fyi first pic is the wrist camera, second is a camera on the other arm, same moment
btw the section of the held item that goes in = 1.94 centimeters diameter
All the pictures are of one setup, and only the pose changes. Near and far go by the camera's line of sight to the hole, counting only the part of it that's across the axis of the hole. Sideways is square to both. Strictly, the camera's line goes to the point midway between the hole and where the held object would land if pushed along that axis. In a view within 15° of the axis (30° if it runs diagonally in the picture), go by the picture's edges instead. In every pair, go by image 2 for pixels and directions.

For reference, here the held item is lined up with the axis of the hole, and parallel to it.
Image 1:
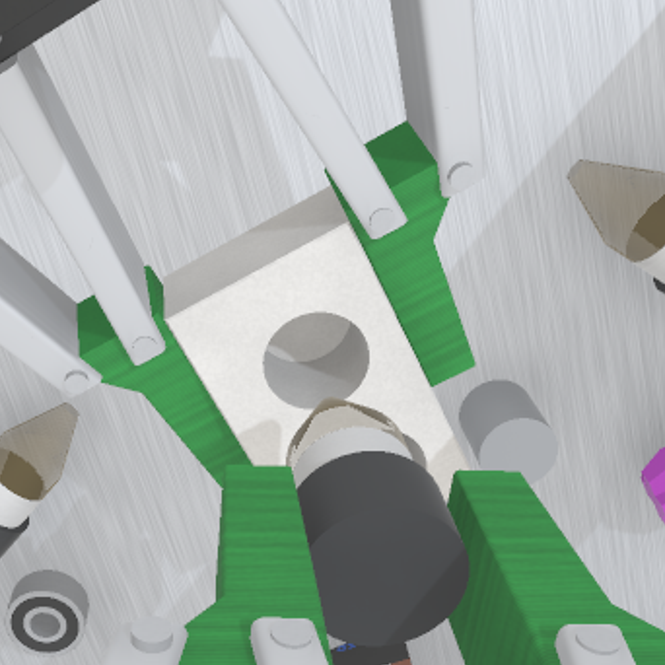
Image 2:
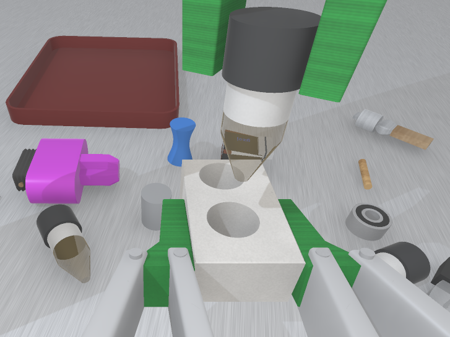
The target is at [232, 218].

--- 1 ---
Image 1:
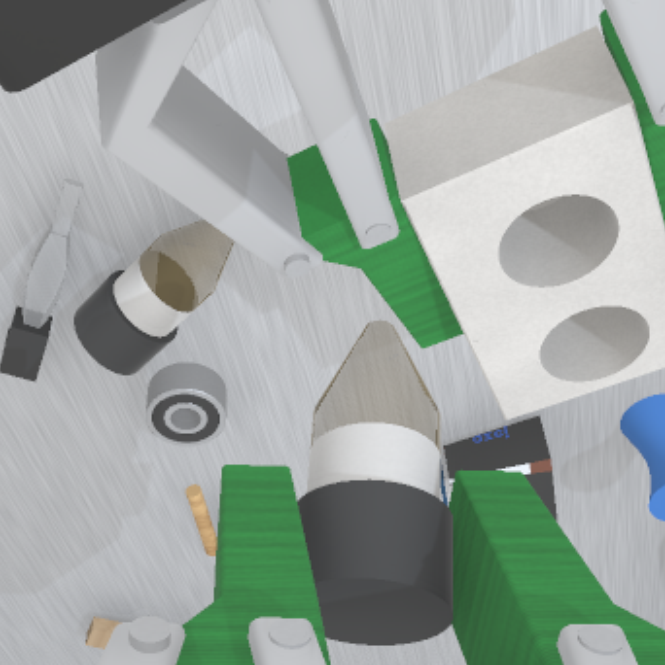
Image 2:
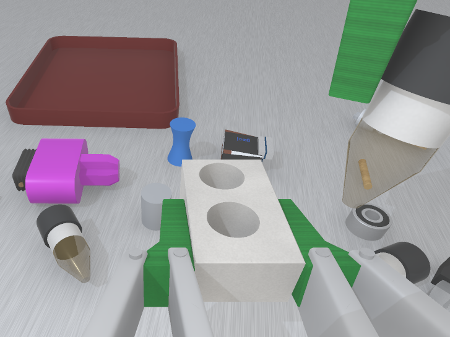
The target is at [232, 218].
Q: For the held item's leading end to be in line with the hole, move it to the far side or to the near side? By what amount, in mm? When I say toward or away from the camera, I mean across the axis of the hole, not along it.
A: 1.5 mm to the far side
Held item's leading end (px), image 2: [350, 203]
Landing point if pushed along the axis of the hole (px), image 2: [325, 252]

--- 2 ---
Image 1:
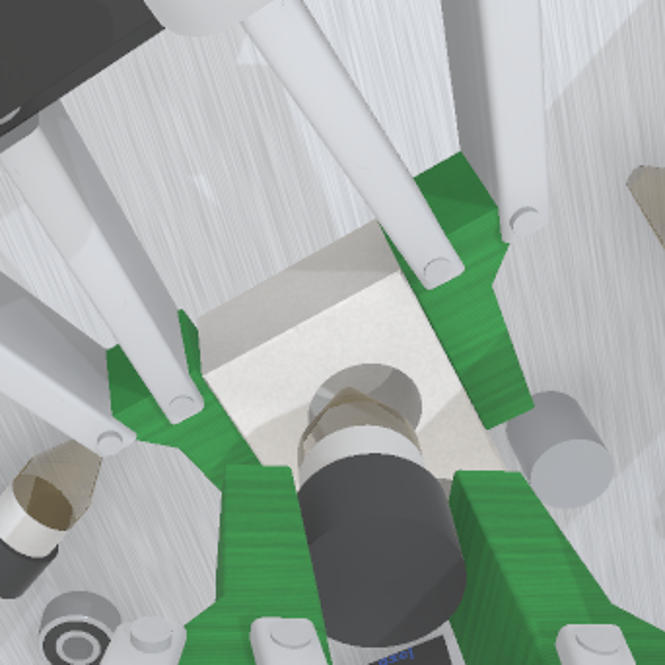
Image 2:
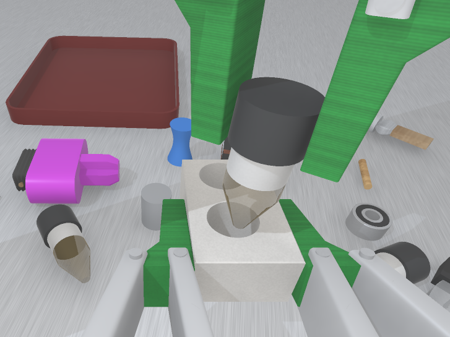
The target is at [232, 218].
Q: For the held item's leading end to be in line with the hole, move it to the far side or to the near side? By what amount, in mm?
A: 5.4 mm to the far side
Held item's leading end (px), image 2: [239, 224]
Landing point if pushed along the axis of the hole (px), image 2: [237, 229]

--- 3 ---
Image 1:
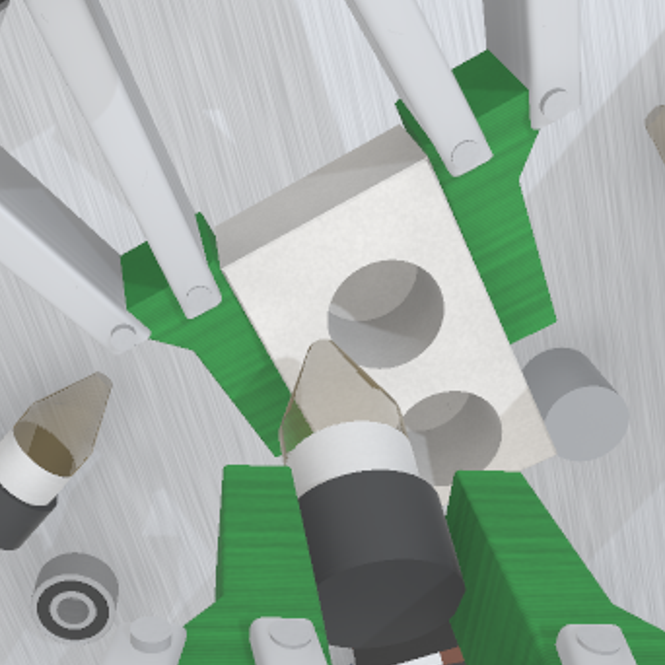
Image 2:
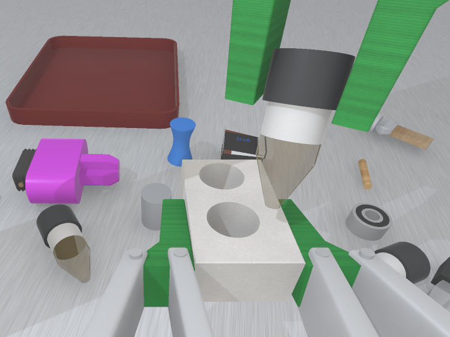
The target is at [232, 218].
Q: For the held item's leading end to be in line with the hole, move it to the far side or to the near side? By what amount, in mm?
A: 0.1 mm to the far side
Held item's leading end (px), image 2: [272, 206]
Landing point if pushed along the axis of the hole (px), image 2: [265, 227]

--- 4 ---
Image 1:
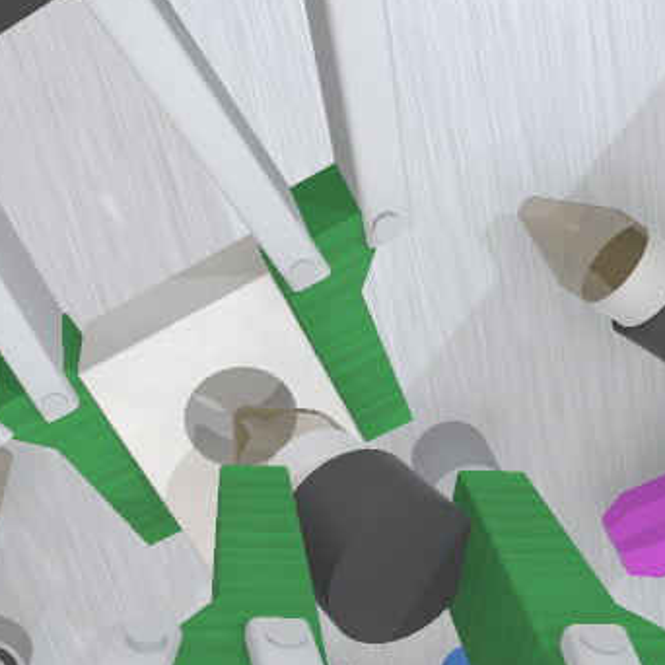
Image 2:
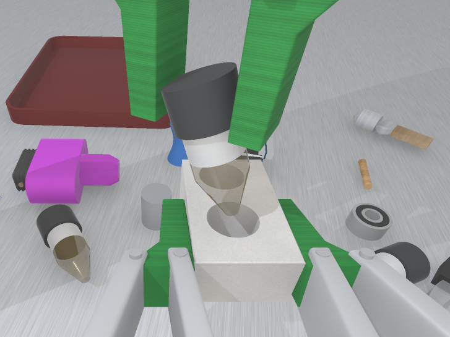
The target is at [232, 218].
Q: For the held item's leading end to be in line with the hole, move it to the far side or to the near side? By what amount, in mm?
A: 3.1 mm to the far side
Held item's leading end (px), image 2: [231, 212]
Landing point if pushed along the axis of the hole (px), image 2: [229, 223]

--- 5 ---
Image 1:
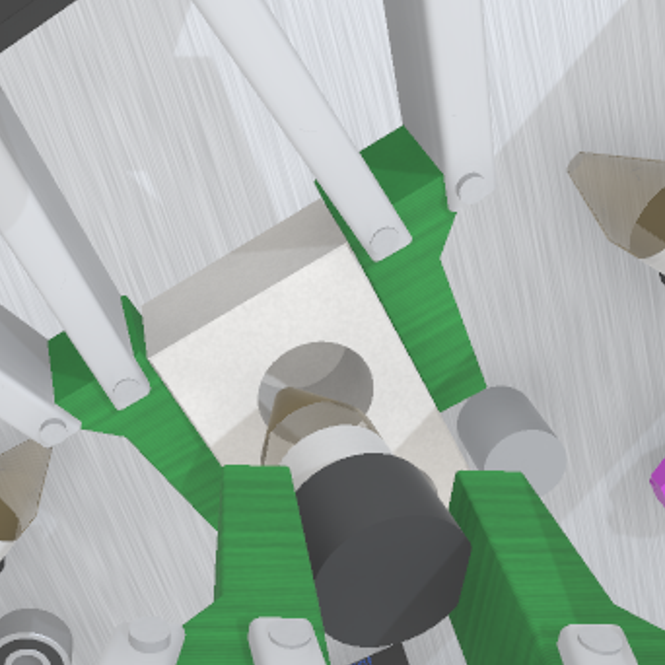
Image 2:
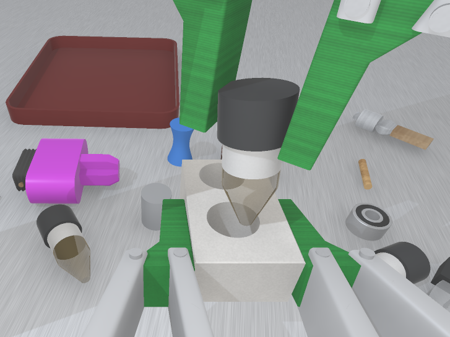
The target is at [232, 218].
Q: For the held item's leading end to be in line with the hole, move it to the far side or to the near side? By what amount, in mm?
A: 0.7 mm to the far side
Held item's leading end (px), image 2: [245, 221]
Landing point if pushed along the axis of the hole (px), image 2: [245, 222]
